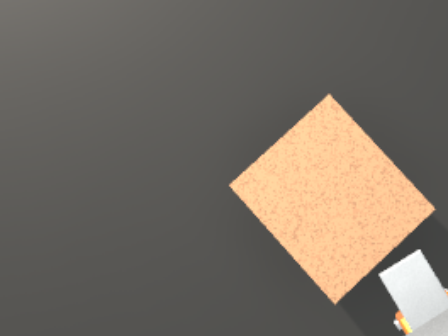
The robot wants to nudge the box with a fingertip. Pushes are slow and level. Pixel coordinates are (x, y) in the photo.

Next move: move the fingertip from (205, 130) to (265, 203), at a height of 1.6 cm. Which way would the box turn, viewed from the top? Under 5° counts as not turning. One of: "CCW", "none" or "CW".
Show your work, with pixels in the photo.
In the photo, it goes mostly down.
The center of mass is at (330, 196).
The push's line passes left of the center of mass.
Pushing down, left of the center of mass, turns it counterclockwise.
Answer: CCW
